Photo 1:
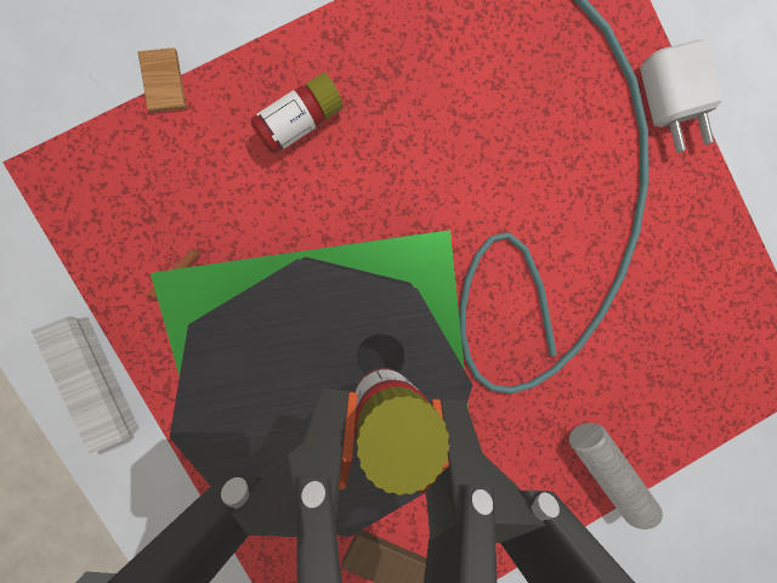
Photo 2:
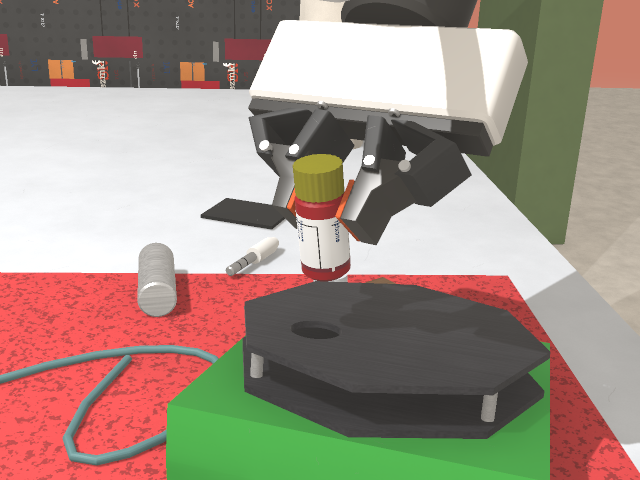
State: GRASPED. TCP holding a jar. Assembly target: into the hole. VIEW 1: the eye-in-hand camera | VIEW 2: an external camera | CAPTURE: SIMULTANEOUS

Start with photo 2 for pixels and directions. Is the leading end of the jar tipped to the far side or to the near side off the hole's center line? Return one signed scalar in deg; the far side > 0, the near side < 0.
+15
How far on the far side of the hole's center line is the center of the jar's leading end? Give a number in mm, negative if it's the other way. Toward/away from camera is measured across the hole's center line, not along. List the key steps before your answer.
Photo 2: leading end at (326, 271), hole at (315, 329)
Photo 1: leading end at (382, 396), hole at (380, 357)
Let g be the gap along the axis, d the offset away from photo 2's camera, and s the offset to the right in photo 2
s ≈ 2.5 mm
In photo 2 it looks 24.5 mm out along the axis: 0.94 g + 0.34 d = 24.5
In photo 1 it looks 13.6 mm out along the axis: 0.38 g + 0.9 d + 0.23 s = 13.6
Solving: g = 24.6 mm, d = 4.1 mm
Answer: +4.1
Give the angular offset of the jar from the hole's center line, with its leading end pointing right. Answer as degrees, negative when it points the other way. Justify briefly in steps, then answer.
Leading end at (326, 271)
30 mm back along its center line: (321, 206)
If it were straight, that would be at (332, 200)
The difference has a component of 10.4 px left
At about 2.48 px/mm, that's 10.4 / 2.48 = 4.2 mm
Its rear end leans asin(4.2 / 30) = 8° that way, so its leading end points right
Answer: +8
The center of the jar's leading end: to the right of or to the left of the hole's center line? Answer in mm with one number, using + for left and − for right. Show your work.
Leading end at (326, 271), hole at (315, 329)
Gap along the axis ≈ 24.6 mm
Pushed straight in, it lands at (322, 326)
Its miss has a component of 6.0 px right
Scale that way ≈ 2.37 px/mm
Offset = 6.0 / 2.37 = 2.5 mm
Answer: -2.5
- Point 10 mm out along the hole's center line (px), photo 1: (382, 367)
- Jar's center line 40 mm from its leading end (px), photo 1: (398, 431)
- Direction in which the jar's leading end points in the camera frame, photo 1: [-0.11, 0.13, 0.99]
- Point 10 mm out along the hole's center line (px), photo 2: (317, 307)
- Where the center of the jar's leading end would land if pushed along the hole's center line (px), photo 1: (379, 368)
